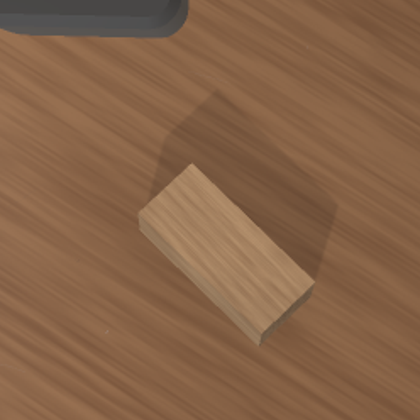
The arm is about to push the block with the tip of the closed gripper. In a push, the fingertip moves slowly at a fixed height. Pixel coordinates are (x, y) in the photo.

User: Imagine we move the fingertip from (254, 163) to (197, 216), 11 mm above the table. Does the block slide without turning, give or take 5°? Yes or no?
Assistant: No
